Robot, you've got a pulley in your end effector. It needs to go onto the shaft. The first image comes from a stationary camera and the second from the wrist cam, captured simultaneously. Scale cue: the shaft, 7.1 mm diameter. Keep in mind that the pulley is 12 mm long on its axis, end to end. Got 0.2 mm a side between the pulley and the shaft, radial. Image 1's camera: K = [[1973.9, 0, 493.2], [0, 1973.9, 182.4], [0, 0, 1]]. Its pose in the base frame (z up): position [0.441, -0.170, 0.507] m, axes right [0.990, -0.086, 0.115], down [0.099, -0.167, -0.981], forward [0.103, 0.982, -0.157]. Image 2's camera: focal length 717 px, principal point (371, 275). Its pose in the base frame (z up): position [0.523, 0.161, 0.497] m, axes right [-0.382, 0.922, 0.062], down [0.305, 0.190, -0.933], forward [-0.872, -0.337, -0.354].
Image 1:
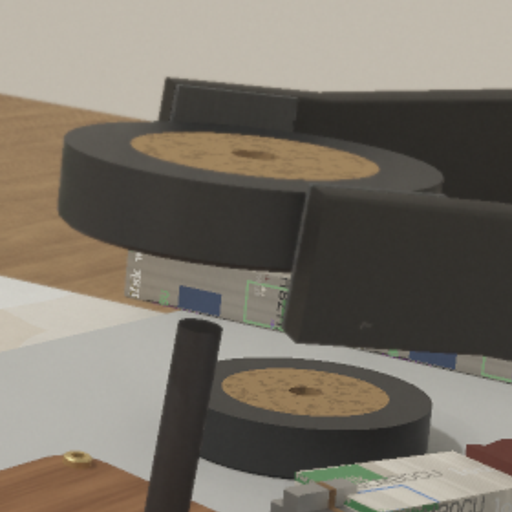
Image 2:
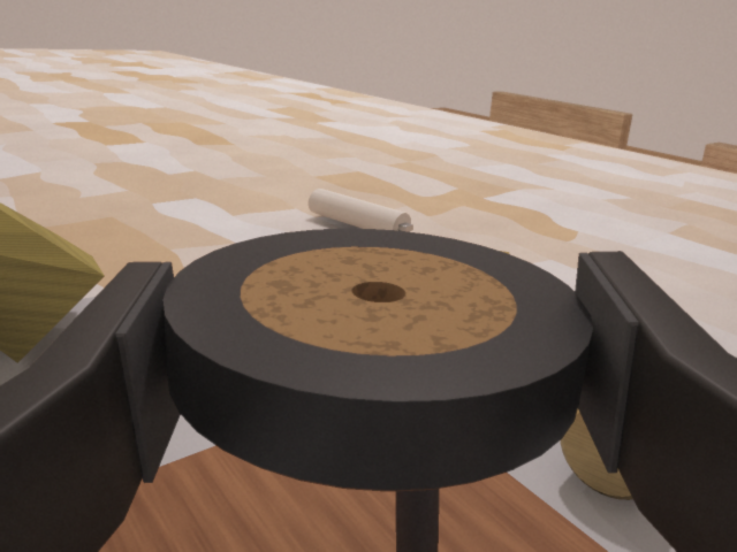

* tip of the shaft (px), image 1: (200, 325)
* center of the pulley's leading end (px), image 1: (247, 230)
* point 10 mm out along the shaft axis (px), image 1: (211, 265)
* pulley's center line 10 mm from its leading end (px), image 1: (254, 166)
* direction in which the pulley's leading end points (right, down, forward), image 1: [-0.13, 0.98, 0.16]
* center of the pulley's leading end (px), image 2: (374, 367)
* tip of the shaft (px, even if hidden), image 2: (417, 456)
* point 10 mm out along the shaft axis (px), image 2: (417, 403)
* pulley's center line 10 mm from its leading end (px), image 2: (378, 303)
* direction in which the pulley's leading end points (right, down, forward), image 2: [-0.06, 0.93, 0.36]
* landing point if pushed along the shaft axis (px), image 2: (376, 466)
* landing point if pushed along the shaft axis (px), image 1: (227, 340)
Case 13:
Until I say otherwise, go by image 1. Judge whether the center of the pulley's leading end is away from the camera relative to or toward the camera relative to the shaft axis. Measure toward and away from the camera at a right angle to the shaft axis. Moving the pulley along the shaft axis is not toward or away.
toward
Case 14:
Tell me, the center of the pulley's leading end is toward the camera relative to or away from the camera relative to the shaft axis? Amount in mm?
toward, 5.1 mm
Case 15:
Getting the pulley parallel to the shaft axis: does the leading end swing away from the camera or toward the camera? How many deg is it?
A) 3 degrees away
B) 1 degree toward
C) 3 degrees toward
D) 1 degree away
A
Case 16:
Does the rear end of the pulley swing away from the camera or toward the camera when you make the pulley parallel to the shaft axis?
toward
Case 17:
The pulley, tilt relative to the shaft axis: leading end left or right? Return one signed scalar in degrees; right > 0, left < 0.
4
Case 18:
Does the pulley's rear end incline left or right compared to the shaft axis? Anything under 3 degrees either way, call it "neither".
left
